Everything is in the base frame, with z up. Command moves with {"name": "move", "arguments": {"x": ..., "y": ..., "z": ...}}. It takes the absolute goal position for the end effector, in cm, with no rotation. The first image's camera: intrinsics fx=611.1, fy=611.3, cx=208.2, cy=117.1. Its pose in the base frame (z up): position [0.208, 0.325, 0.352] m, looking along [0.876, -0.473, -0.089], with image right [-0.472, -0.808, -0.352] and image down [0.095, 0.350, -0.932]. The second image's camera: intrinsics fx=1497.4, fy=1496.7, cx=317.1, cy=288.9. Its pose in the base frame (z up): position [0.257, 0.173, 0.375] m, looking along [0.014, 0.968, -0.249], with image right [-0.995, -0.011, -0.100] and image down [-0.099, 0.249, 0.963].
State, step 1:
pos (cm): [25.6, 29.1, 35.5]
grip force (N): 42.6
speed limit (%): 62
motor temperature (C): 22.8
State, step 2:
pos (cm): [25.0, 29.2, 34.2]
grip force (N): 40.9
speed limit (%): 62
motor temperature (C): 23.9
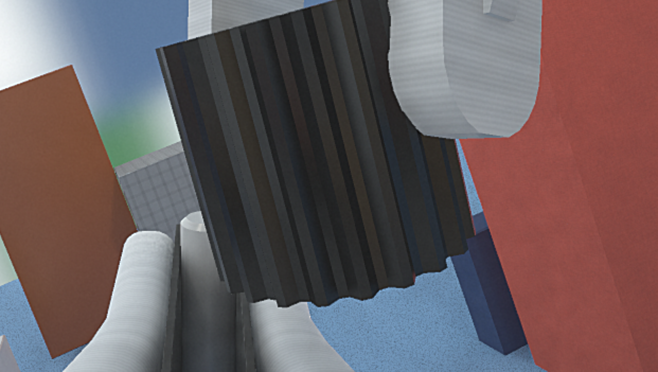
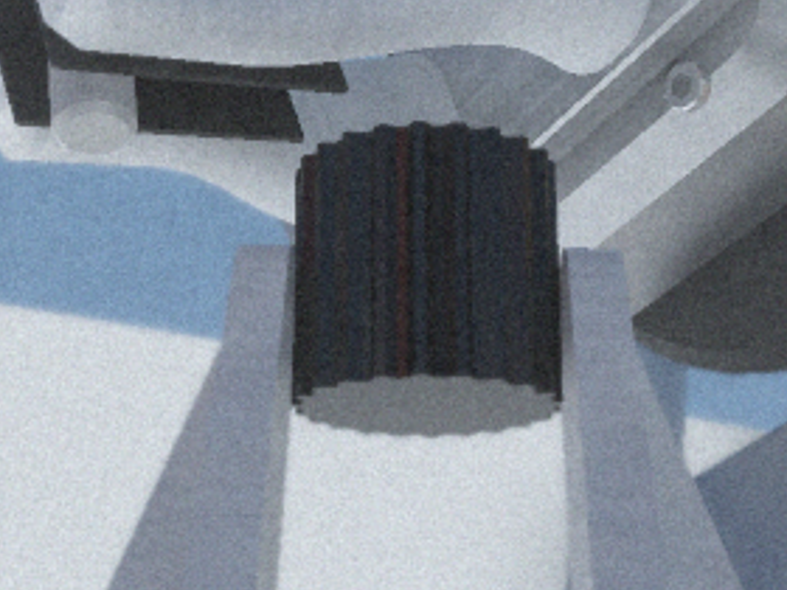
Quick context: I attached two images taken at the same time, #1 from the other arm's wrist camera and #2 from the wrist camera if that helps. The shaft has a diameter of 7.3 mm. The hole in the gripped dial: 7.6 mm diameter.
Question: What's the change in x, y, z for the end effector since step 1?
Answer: [-0.6, 0.1, -1.3]
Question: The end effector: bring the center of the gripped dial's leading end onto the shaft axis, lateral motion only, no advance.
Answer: {"name": "move", "arguments": {"x": 27.7, "y": 28.8, "z": 34.7}}
